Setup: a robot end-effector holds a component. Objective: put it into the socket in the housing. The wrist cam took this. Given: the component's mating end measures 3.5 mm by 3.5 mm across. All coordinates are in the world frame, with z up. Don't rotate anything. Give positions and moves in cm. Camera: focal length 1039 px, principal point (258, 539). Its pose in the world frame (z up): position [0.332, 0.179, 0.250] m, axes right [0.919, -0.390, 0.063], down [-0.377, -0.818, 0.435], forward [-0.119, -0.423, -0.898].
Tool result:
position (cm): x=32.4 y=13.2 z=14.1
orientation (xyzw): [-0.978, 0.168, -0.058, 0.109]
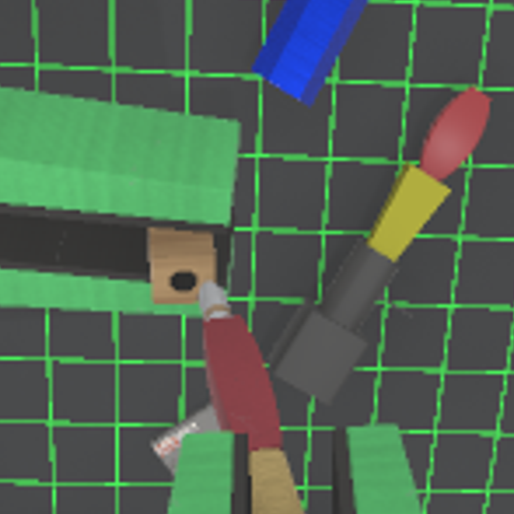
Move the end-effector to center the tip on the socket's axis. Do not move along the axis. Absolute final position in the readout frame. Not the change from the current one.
x=32.1 y=13.3 z=14.1
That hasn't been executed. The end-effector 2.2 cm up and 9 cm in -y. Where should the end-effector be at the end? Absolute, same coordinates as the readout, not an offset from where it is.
x=32.4 y=4.2 z=16.3
